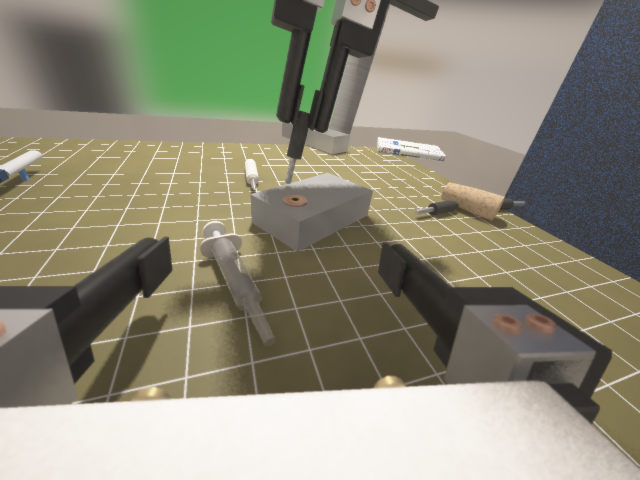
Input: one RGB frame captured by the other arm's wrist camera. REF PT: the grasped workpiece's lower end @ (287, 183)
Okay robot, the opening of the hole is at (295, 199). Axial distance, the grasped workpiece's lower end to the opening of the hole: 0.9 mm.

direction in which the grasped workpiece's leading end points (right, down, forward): [-0.27, 0.85, 0.44]
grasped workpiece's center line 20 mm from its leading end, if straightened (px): (289, 153)
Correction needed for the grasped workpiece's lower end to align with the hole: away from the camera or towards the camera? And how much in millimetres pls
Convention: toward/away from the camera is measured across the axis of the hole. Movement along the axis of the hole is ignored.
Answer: 23 mm towards
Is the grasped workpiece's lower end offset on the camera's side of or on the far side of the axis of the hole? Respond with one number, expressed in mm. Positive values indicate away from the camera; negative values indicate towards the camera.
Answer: 23
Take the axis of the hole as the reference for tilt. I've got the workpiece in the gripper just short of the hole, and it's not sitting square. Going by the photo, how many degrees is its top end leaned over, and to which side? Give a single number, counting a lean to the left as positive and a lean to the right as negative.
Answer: -10°
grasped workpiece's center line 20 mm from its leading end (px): (294, 154)
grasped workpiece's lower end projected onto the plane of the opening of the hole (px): (287, 184)
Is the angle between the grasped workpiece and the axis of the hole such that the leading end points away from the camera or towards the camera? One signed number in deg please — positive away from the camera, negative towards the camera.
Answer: -4
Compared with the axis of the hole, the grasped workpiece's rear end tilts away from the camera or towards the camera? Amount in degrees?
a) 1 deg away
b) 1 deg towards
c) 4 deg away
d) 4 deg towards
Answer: c
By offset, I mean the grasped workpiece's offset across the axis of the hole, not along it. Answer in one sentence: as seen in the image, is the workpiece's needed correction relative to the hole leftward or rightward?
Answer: Its needed correction is rightward.
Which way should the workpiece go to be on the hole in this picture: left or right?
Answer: right
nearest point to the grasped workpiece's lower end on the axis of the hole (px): (295, 198)
